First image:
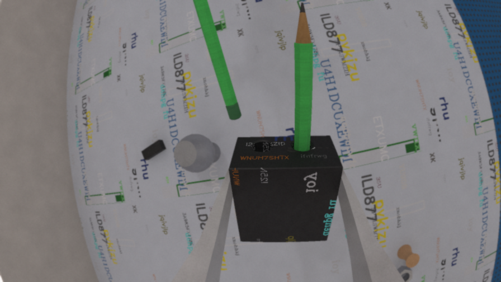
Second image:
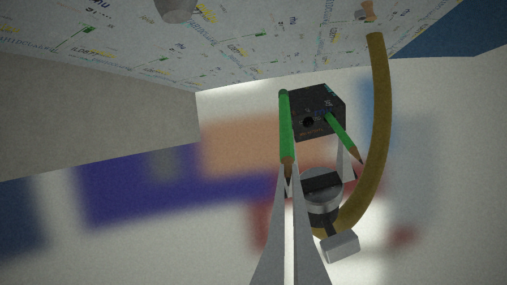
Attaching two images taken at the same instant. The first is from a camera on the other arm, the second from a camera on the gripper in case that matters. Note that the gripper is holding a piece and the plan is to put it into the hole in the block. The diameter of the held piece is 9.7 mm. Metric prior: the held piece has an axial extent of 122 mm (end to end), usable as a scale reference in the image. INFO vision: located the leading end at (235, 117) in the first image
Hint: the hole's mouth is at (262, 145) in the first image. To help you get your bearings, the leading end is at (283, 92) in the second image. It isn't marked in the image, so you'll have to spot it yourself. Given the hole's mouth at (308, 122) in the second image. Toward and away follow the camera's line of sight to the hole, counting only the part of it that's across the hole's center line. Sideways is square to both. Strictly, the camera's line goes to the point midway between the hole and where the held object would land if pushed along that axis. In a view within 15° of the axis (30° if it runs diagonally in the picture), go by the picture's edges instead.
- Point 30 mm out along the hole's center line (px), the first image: (259, 98)
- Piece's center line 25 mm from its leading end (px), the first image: (226, 87)
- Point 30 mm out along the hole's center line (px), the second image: (317, 137)
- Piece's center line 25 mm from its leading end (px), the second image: (284, 104)
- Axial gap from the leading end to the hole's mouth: 1 mm
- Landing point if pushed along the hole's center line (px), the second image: (283, 92)
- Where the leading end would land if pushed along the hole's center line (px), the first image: (235, 118)

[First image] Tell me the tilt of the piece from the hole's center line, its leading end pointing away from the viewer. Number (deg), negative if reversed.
-1.2

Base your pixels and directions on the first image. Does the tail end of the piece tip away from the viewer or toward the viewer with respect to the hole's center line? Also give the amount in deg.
1.2° away

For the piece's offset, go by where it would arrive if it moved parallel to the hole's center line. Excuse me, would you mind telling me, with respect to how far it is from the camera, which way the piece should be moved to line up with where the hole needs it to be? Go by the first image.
Nearer the camera

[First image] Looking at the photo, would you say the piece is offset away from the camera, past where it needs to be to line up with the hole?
Yes

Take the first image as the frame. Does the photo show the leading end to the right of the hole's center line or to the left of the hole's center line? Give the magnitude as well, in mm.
16 mm left

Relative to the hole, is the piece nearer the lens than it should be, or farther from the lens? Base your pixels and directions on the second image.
Nearer

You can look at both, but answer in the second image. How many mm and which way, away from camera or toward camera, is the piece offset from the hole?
46 mm toward the camera.
